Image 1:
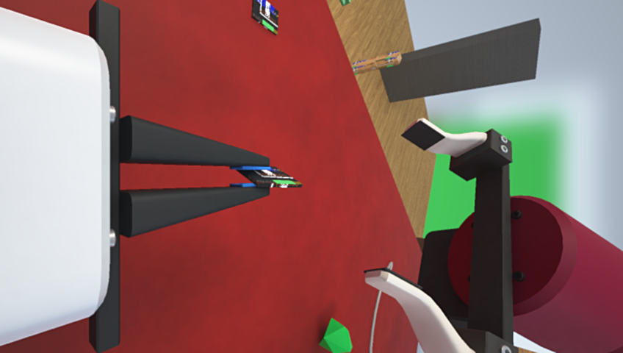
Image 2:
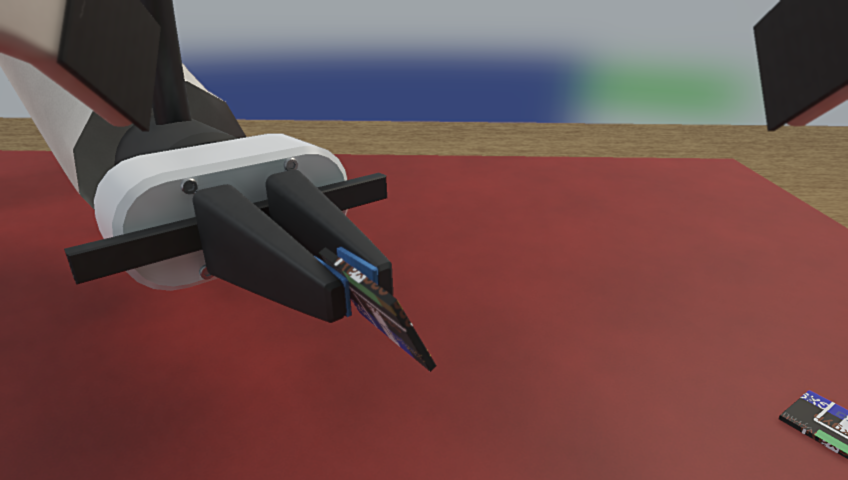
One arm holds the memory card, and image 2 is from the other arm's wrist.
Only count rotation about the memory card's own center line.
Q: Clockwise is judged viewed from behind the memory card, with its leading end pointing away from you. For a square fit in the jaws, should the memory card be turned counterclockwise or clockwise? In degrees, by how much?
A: 25.4° counterclockwise
